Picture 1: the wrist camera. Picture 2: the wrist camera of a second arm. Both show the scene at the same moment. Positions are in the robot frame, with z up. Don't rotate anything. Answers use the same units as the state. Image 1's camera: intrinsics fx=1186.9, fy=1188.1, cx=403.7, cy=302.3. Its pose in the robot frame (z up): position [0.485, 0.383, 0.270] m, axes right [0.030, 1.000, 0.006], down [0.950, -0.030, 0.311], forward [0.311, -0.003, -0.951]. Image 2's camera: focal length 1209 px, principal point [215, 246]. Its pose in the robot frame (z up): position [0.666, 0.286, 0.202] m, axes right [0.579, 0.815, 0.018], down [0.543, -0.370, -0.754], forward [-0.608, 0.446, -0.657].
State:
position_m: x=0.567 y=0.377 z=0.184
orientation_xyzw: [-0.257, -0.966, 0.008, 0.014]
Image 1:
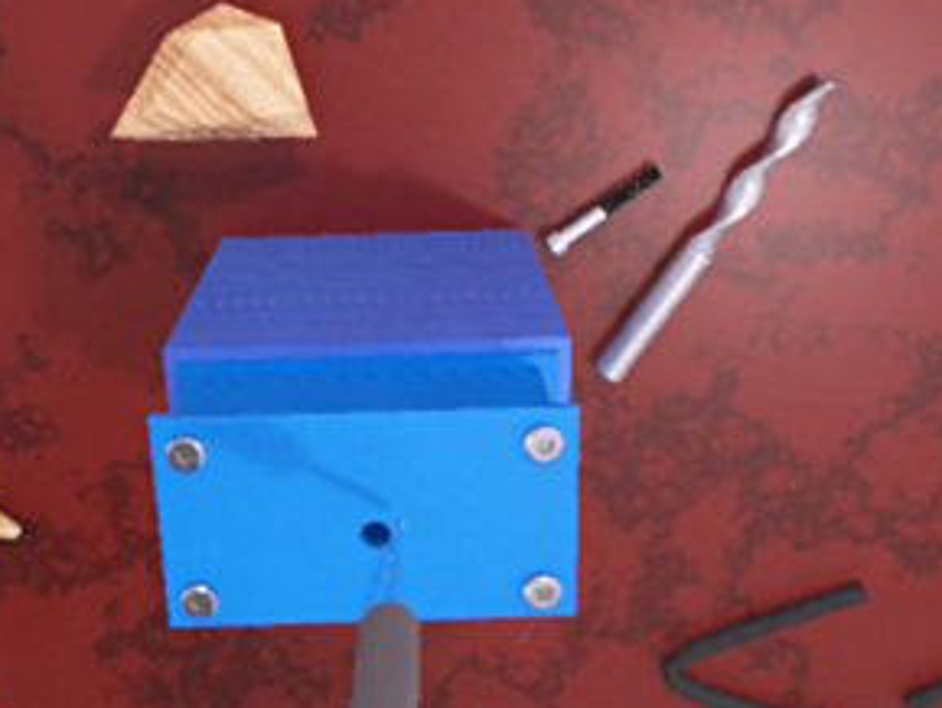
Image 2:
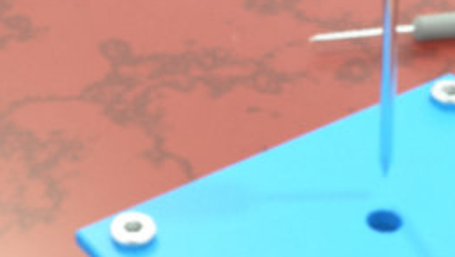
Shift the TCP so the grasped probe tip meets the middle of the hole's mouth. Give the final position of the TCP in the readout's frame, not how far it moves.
x=0.571 y=0.373 z=0.181

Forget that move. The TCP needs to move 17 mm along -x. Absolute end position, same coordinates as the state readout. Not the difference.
x=0.550 y=0.377 z=0.184
